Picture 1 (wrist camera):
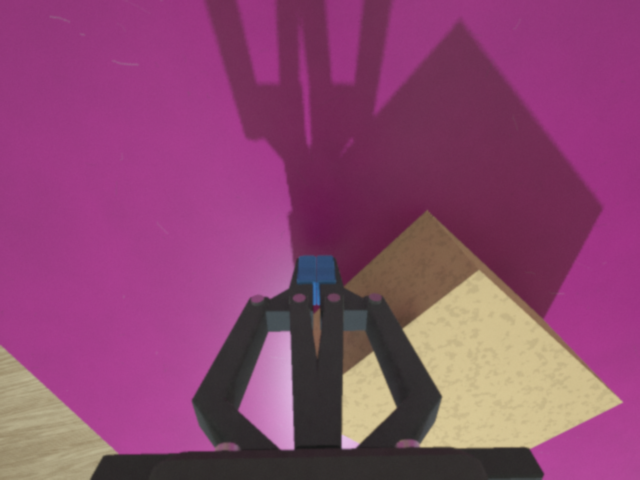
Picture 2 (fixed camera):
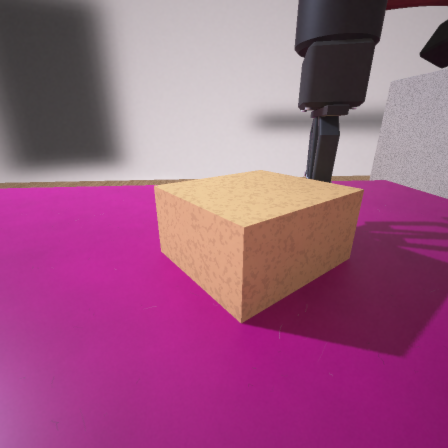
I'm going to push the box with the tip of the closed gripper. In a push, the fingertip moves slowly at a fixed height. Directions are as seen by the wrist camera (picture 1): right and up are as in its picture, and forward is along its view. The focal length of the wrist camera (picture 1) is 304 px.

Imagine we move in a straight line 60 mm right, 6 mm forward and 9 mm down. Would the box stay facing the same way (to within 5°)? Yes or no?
No

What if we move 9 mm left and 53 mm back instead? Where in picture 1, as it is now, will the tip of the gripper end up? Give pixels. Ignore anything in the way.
(283, 282)

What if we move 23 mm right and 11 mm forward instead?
(362, 264)

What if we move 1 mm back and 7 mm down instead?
(316, 282)

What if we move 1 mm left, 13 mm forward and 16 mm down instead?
(315, 294)
